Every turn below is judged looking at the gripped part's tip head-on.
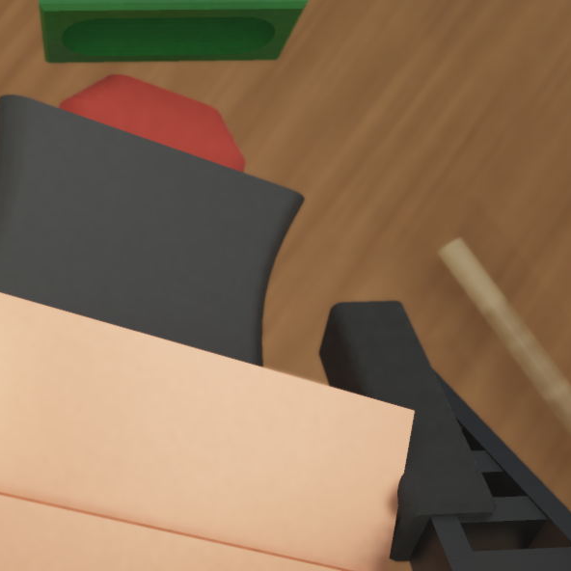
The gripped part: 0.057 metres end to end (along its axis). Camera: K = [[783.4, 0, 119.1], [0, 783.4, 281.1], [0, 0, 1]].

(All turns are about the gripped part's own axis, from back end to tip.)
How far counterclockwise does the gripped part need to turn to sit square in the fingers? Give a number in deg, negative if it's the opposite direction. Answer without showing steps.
-14
